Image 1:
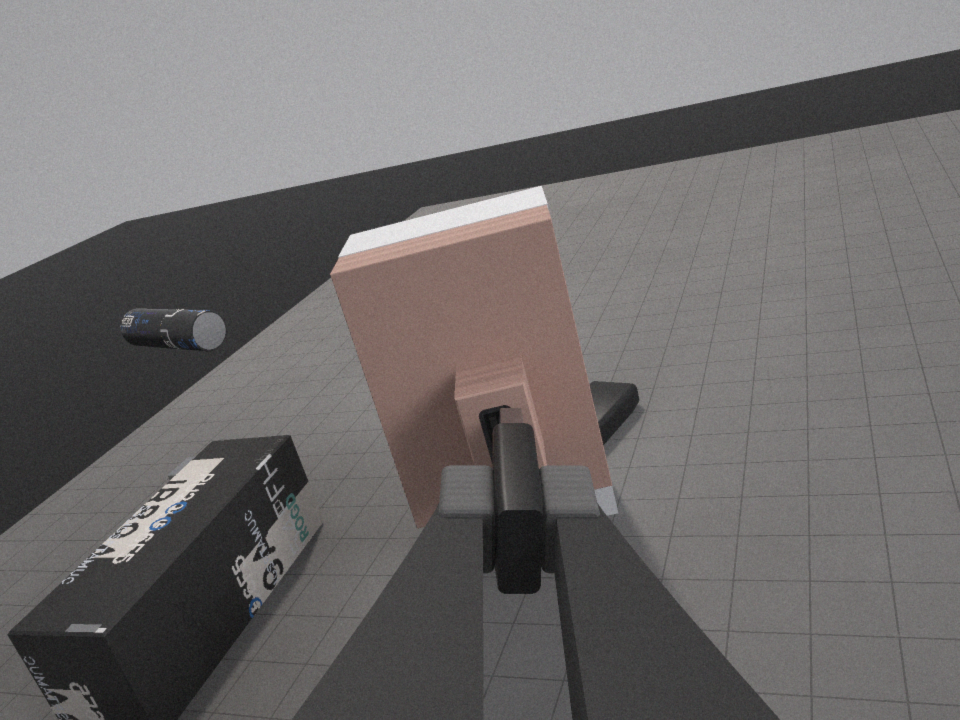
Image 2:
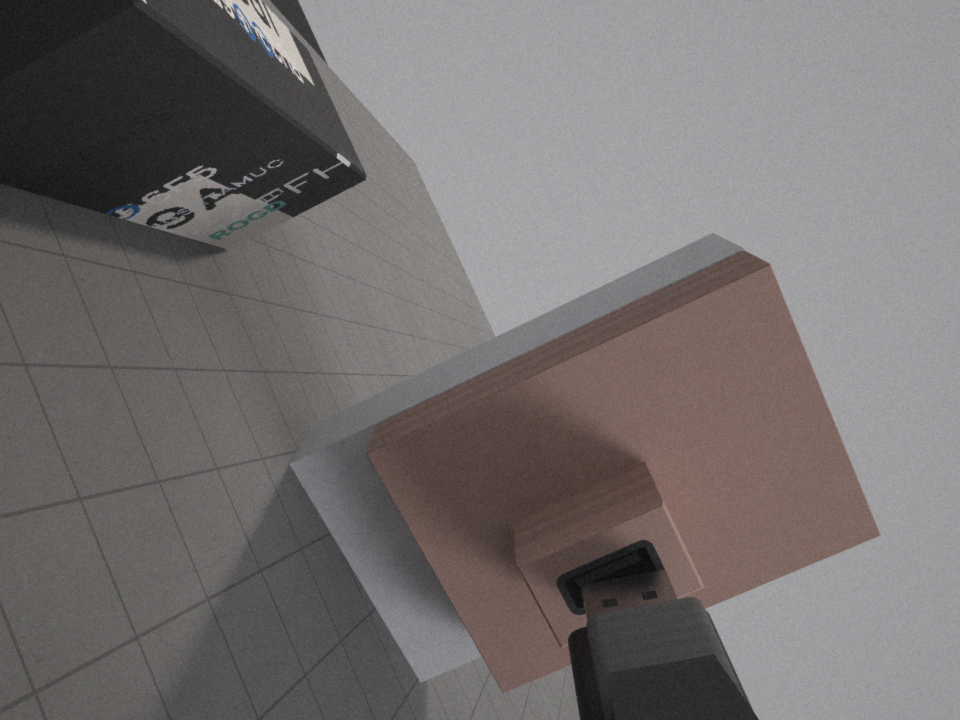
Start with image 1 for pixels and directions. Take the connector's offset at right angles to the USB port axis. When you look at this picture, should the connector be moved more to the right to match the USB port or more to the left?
left
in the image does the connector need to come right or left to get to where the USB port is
left
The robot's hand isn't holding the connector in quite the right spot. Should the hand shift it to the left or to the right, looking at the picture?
It should shift it to the left.
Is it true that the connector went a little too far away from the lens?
No
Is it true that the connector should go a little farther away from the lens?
Yes
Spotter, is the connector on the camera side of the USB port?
Yes
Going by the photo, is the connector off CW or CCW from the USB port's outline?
It's off 14.5° CW.
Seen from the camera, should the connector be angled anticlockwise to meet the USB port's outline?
Yes
